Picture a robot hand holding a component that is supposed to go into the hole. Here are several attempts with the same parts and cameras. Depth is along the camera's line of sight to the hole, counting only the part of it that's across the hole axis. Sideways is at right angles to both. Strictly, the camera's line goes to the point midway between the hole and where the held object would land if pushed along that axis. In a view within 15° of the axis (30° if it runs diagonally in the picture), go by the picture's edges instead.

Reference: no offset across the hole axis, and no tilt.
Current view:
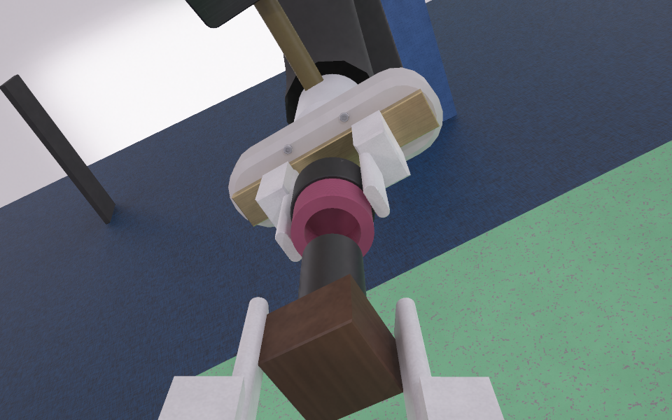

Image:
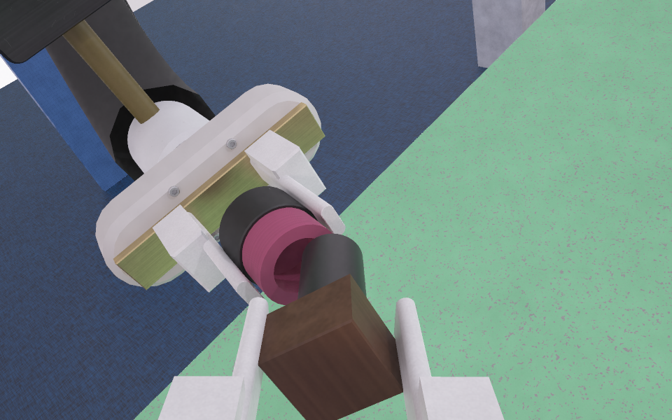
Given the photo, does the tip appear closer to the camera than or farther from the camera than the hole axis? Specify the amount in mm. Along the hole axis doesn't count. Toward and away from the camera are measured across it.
2.9 mm farther

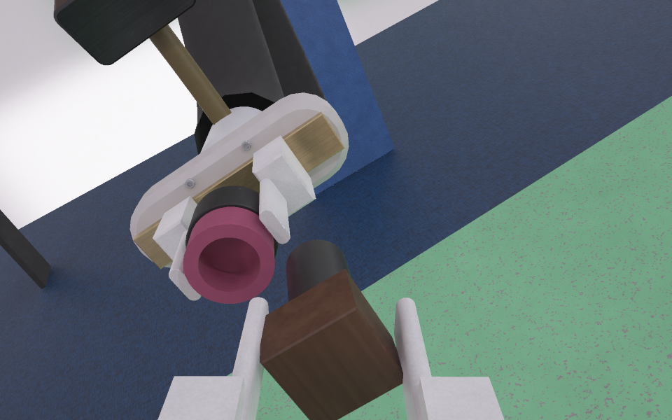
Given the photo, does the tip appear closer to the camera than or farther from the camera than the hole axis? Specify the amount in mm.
1.1 mm closer

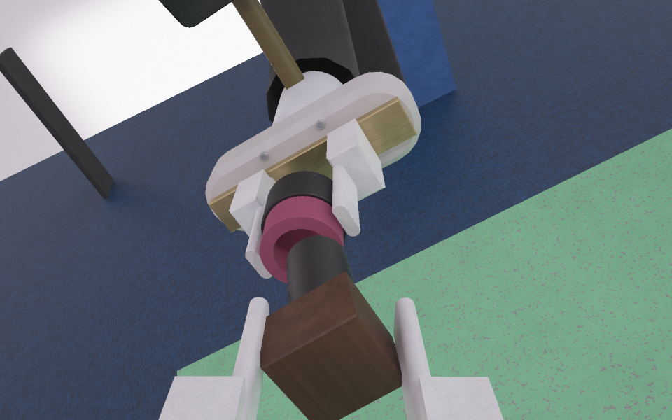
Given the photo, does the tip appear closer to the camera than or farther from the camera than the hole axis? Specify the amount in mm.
6.7 mm closer

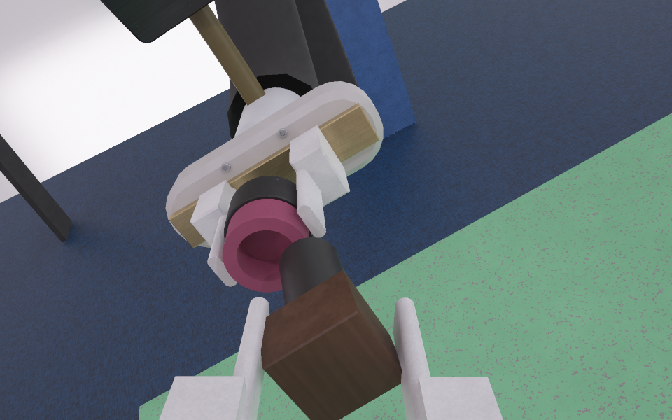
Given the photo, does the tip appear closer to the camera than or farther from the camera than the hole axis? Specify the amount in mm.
3.1 mm closer

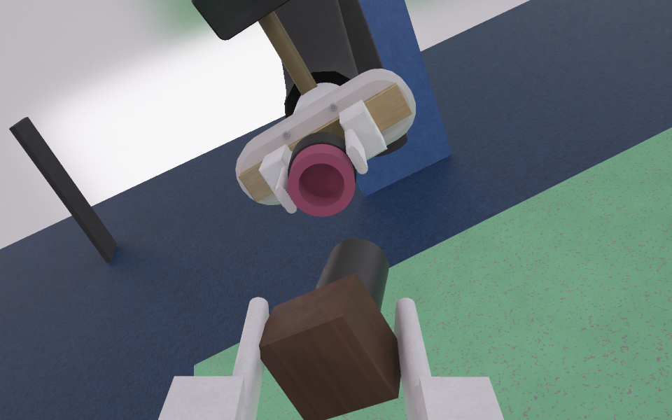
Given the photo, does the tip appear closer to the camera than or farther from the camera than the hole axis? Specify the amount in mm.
5.6 mm farther
